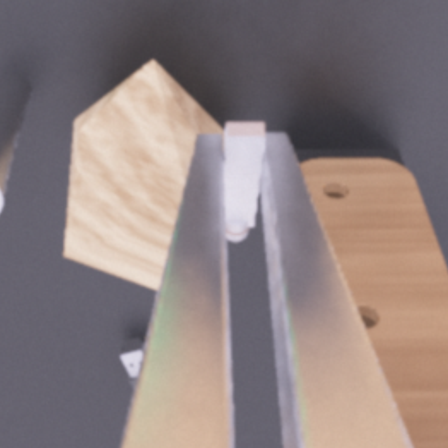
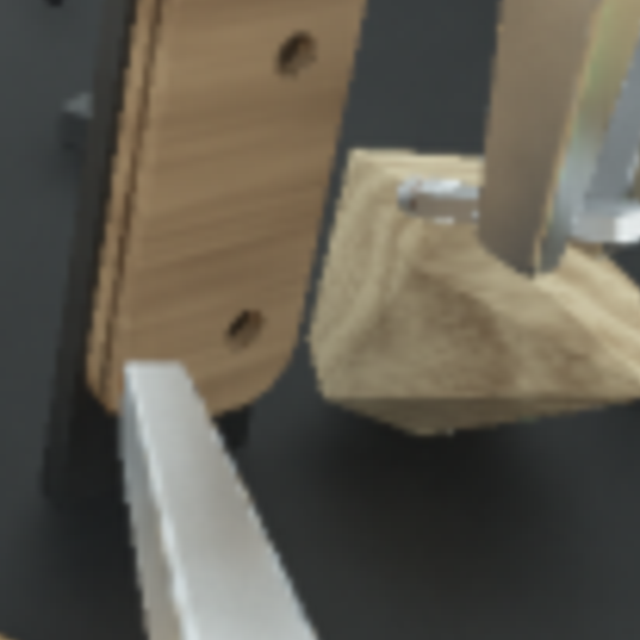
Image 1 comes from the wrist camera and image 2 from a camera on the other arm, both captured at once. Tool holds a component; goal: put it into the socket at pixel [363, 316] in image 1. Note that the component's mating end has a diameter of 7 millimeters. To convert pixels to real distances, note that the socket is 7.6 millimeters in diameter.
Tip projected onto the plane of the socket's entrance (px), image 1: (235, 237)
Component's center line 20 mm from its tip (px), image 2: (501, 207)
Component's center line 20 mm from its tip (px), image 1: (239, 191)
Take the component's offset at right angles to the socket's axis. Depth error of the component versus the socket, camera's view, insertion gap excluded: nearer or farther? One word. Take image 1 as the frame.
farther
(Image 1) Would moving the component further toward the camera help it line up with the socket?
Yes
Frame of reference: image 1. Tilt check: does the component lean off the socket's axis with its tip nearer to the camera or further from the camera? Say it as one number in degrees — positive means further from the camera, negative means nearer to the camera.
22
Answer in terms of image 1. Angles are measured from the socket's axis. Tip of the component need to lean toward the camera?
Yes
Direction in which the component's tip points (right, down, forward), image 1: [-0.06, 0.63, 0.77]
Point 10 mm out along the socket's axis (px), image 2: (339, 82)
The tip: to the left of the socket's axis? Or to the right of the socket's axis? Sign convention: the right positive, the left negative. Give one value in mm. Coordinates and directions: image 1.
-33.8
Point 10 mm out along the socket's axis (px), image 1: (367, 285)
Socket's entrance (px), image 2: (295, 56)
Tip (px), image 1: (235, 229)
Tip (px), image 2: (412, 196)
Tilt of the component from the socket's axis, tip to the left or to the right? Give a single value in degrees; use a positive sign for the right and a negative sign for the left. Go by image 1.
-4
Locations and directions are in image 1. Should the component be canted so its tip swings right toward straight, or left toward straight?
Right
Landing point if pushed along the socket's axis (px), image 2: (401, 189)
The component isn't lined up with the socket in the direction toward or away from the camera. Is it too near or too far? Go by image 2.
Too far
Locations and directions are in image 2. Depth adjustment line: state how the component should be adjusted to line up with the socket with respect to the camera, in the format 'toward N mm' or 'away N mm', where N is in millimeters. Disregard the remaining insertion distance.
toward 40.8 mm
